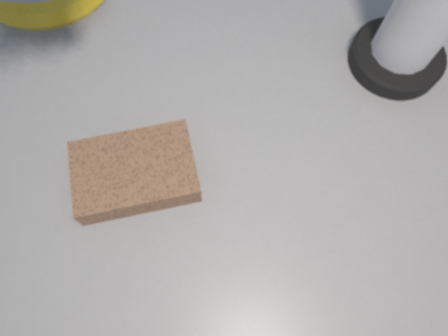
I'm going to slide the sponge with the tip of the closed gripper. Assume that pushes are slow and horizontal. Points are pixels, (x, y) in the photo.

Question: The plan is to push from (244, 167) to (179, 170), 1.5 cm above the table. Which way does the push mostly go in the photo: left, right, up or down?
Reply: left

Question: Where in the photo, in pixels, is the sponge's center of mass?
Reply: (134, 171)

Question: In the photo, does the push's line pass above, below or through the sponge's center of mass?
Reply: Through it

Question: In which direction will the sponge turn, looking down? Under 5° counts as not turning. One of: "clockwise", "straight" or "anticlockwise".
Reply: straight
